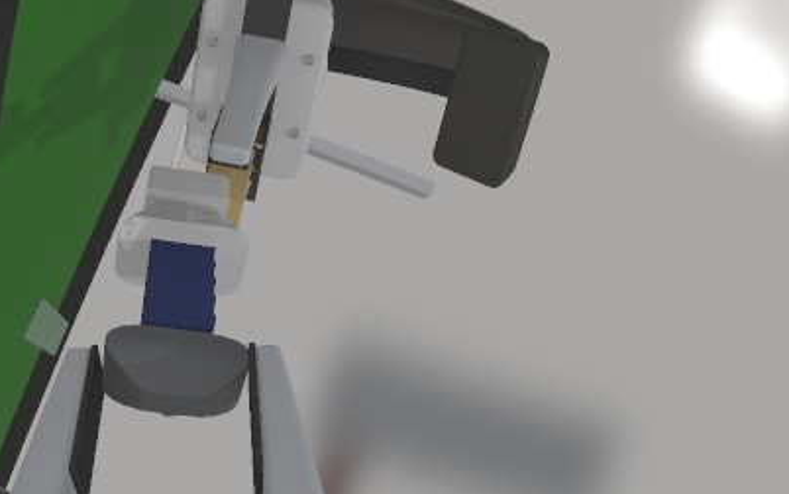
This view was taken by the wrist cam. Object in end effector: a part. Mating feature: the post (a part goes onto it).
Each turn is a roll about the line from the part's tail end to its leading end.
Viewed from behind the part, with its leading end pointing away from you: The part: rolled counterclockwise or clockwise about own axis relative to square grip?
clockwise
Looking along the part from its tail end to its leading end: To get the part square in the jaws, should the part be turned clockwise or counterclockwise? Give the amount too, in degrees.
11 degrees counterclockwise
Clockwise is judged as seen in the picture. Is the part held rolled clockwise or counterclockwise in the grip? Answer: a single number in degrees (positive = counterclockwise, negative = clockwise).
-11
